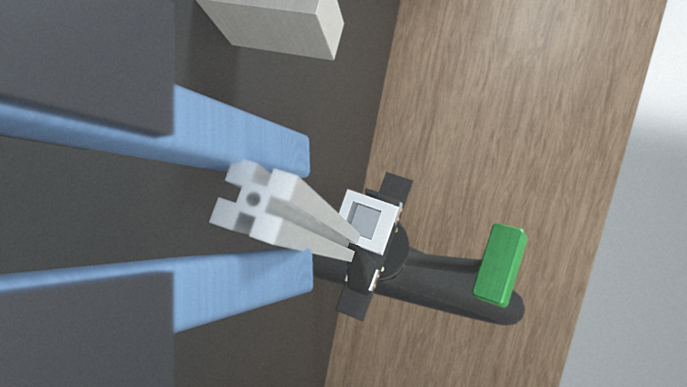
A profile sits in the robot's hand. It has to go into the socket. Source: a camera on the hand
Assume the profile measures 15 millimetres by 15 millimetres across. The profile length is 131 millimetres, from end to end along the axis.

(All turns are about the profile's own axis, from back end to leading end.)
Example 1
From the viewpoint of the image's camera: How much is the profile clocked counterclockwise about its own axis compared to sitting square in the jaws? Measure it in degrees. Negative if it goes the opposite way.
-20
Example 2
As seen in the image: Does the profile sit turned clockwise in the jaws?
yes
